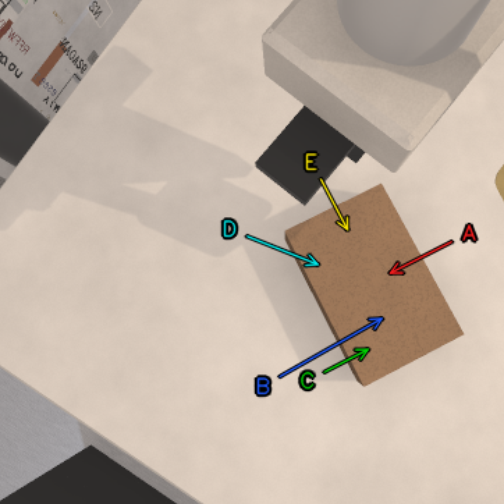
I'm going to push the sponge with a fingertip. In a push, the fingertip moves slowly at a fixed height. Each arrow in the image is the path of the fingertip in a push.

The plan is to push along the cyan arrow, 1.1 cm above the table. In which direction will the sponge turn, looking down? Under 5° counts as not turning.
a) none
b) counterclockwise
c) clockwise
c
